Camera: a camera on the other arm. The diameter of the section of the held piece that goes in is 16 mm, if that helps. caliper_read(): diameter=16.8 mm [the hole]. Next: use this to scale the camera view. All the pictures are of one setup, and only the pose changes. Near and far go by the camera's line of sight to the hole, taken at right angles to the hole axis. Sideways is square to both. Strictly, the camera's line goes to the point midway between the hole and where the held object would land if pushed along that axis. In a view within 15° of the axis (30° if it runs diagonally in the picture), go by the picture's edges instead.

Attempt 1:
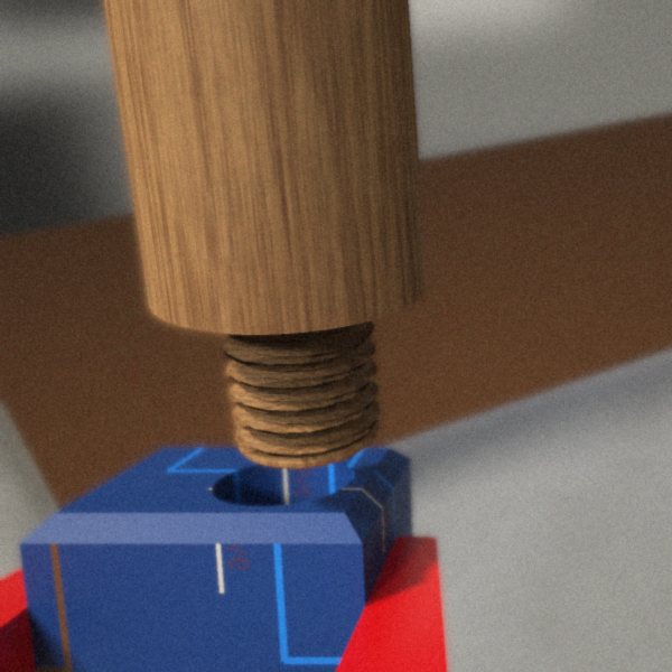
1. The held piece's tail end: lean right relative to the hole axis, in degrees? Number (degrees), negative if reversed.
-3

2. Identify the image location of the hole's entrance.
(285, 480)

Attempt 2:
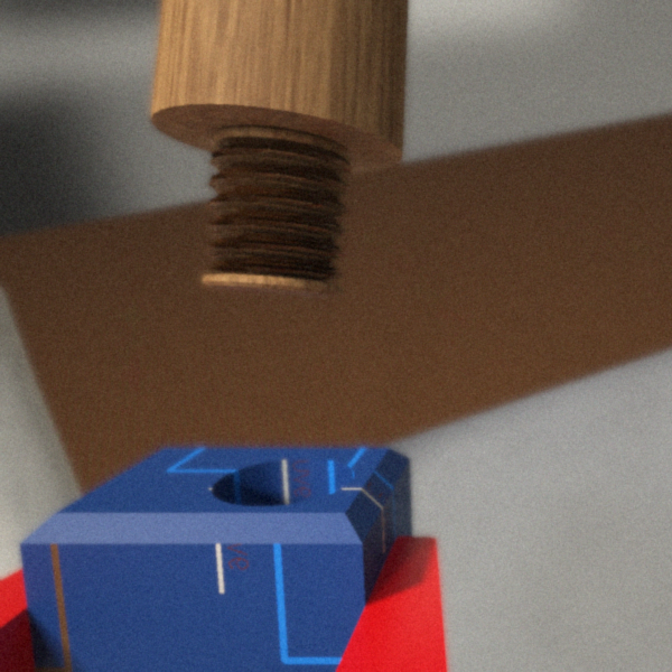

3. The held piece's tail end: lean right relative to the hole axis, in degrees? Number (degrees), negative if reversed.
7

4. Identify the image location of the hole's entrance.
(285, 480)

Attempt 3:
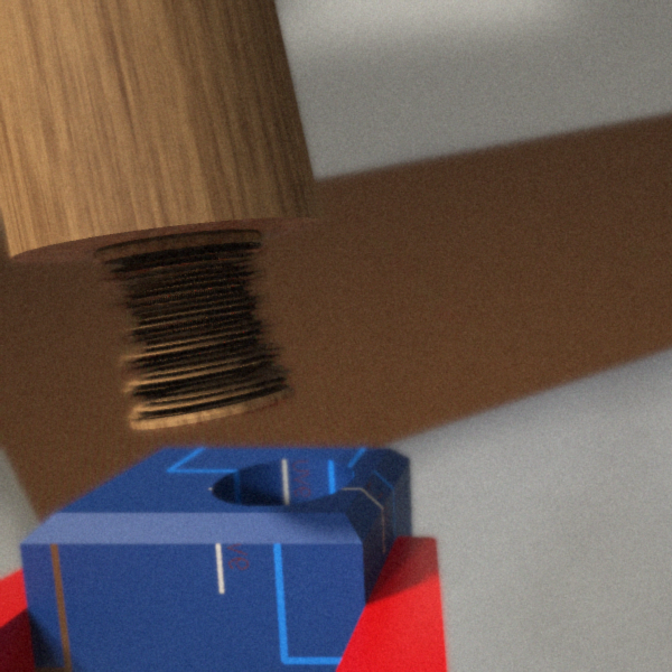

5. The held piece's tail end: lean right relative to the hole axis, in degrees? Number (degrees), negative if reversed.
-7

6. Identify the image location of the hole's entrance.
(285, 480)

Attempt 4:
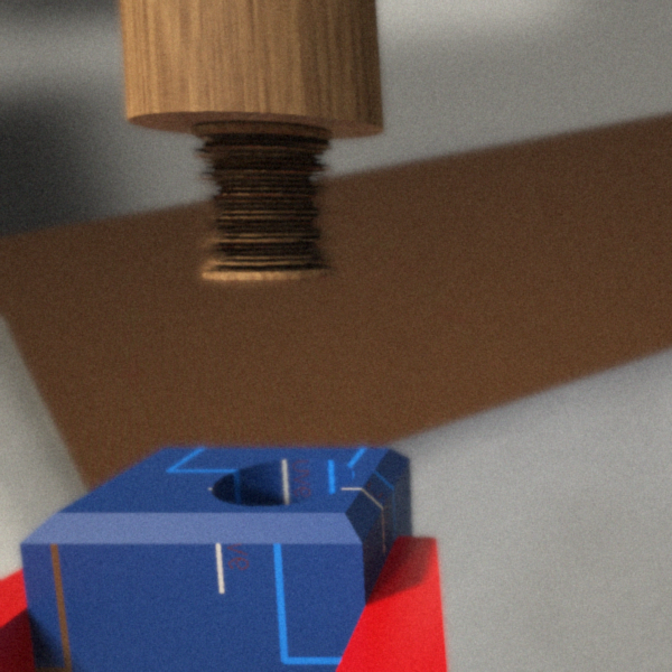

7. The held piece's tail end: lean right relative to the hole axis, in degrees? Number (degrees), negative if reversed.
0

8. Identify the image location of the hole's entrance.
(285, 480)

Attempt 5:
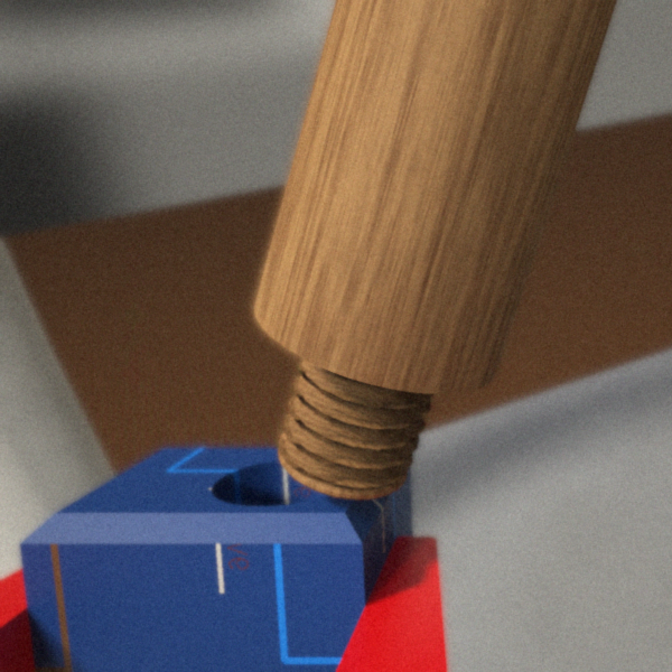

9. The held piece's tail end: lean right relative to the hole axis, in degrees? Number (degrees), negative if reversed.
16

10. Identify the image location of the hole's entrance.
(285, 480)
